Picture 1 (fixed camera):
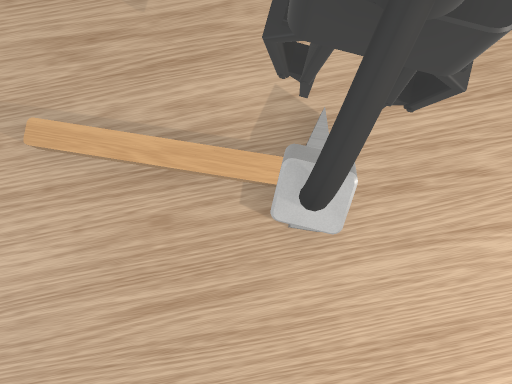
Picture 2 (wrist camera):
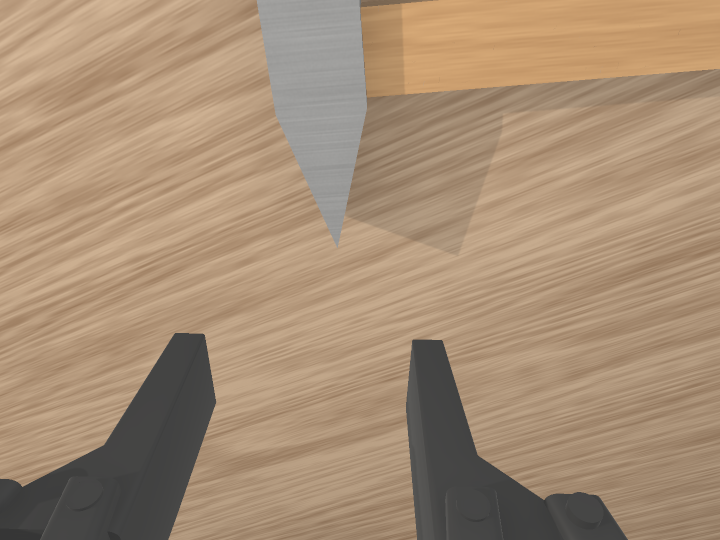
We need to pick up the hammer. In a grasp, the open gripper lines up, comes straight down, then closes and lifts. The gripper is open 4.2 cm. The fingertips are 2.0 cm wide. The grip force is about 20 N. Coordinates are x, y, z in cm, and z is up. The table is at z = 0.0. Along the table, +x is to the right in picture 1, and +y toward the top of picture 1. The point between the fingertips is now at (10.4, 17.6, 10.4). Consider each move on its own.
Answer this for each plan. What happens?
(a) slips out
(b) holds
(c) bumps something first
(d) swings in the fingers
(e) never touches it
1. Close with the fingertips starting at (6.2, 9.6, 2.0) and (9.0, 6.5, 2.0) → a
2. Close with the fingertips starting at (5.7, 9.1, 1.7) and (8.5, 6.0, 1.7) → a
